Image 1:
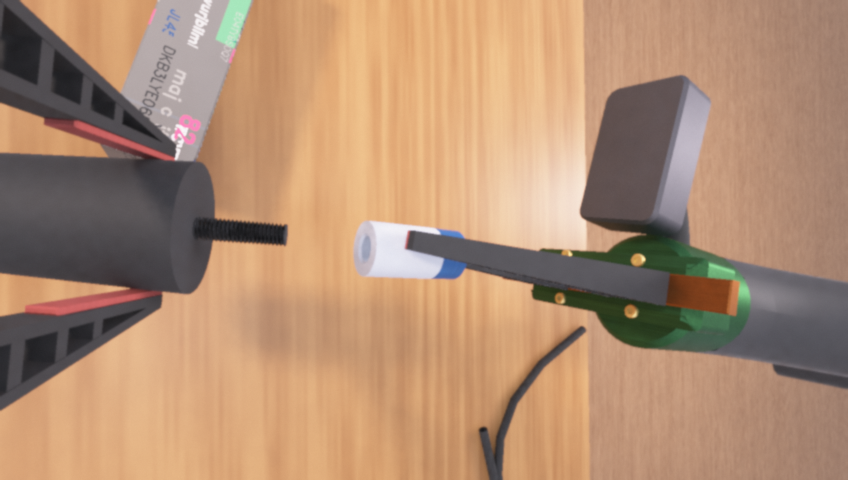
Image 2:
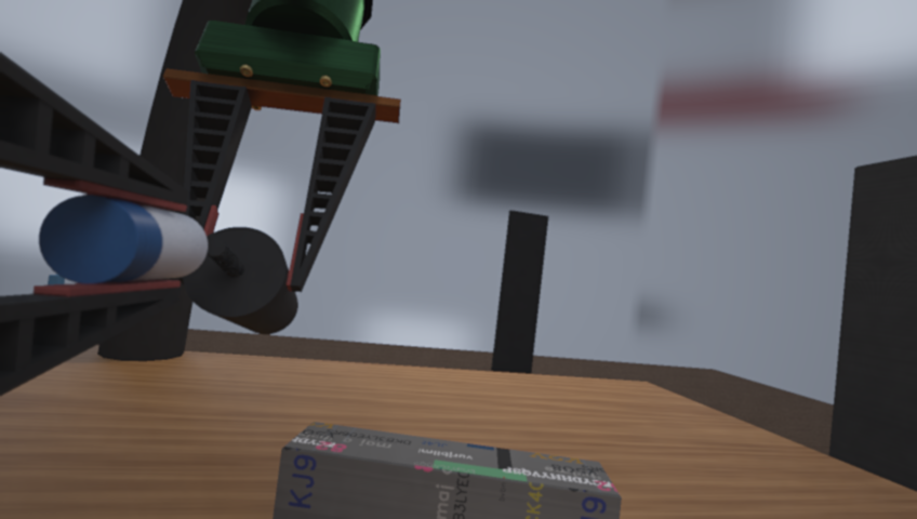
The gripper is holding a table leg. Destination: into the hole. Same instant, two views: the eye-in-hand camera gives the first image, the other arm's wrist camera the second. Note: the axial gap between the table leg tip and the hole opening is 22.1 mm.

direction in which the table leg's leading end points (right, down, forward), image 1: [0.97, 0.08, 0.22]
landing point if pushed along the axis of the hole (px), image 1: (365, 241)
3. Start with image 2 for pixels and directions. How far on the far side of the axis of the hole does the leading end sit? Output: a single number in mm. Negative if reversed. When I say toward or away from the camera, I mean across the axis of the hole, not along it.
-1.9
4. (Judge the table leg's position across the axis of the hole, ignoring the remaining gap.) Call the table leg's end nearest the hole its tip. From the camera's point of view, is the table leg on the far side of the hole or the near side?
The near side
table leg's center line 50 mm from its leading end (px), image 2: (256, 292)
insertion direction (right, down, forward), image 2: [0.16, 0.00, -0.99]
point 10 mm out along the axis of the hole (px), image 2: (190, 246)
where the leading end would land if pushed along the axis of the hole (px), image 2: (181, 244)
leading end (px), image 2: (215, 247)
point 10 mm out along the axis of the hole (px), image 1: (330, 245)
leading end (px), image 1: (286, 235)
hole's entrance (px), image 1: (364, 248)
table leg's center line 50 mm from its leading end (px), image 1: (61, 217)
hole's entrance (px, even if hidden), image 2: (172, 245)
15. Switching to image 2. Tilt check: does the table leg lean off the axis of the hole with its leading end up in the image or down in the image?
up
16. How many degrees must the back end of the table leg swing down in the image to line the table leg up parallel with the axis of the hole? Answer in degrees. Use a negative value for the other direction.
-20
